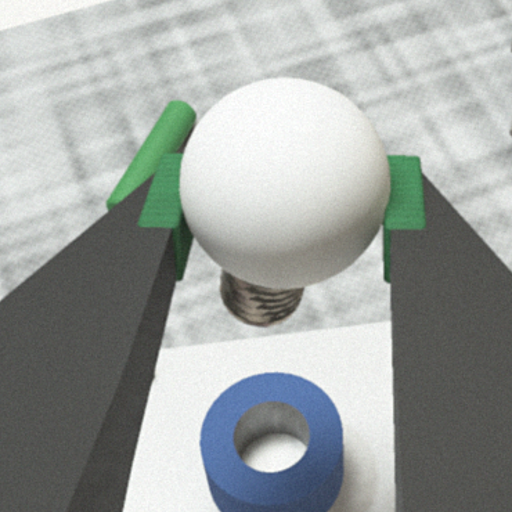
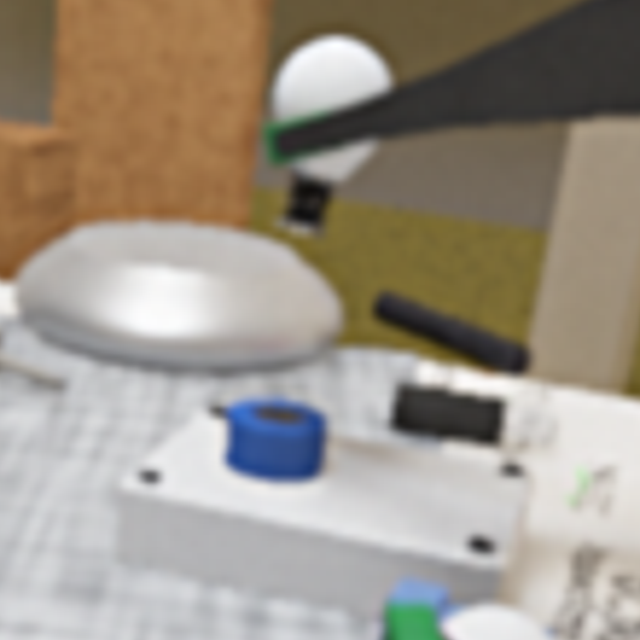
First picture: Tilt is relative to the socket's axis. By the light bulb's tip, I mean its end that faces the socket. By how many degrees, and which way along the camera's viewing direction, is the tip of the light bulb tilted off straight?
6° away from the camera
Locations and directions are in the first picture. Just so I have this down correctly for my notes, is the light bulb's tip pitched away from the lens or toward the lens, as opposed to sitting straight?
Away
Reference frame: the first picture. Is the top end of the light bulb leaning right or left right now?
Right
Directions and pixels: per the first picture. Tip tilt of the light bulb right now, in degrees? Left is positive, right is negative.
+10°
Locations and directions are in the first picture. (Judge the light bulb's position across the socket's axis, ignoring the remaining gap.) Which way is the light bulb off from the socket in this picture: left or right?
right
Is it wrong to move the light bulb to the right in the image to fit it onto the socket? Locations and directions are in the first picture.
Yes
